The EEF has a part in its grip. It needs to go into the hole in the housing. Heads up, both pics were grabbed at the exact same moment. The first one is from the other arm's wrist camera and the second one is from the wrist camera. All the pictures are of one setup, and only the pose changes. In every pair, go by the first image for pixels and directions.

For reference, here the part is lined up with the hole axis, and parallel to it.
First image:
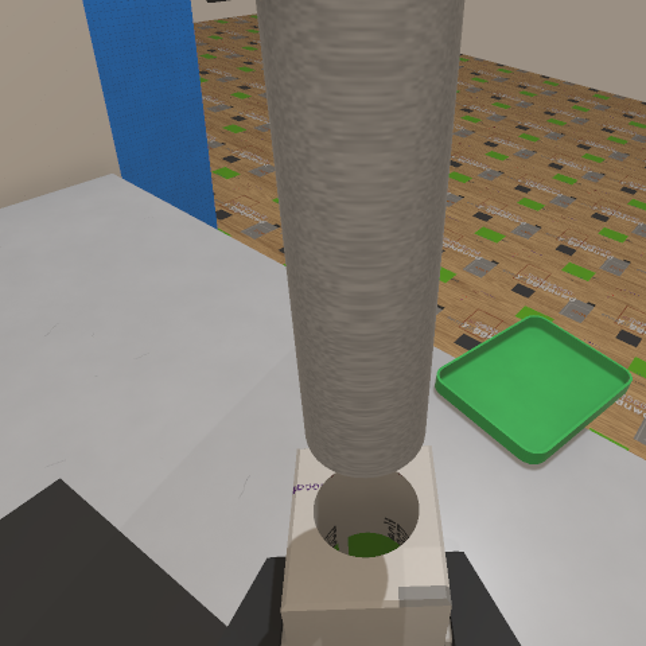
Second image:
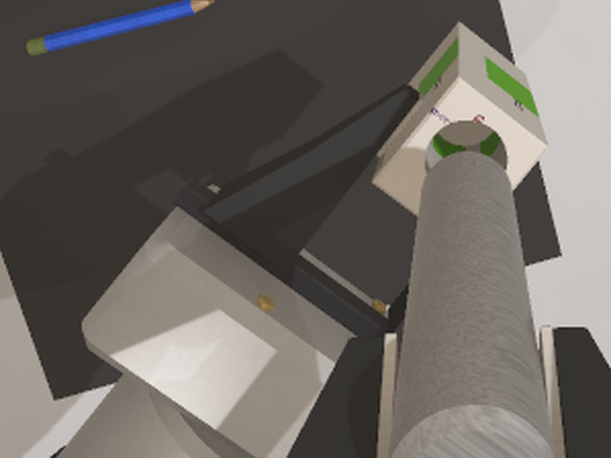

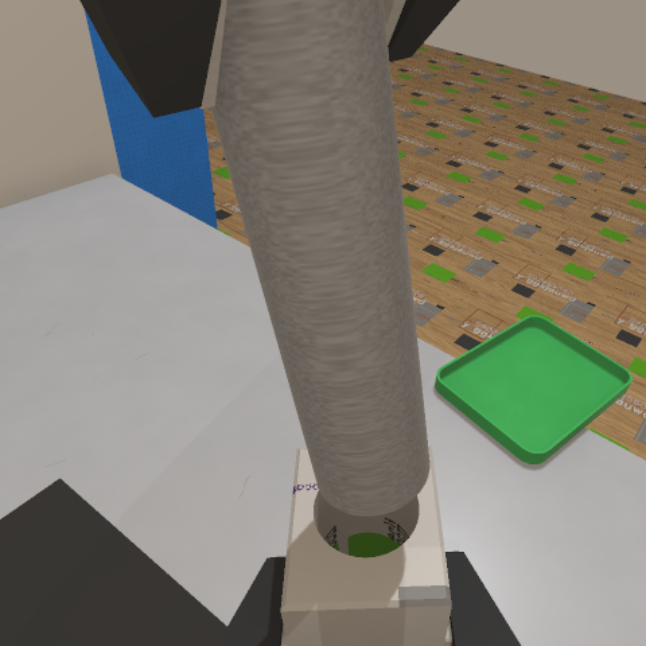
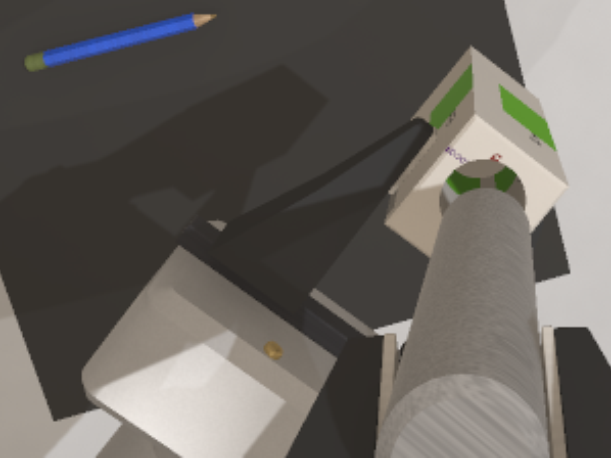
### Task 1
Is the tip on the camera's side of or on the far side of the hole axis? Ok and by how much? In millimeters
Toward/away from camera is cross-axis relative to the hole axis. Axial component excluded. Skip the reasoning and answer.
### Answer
1.5 mm to the camera's side
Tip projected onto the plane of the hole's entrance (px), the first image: [374, 513]
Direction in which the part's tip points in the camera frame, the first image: [0.11, 0.81, 0.58]
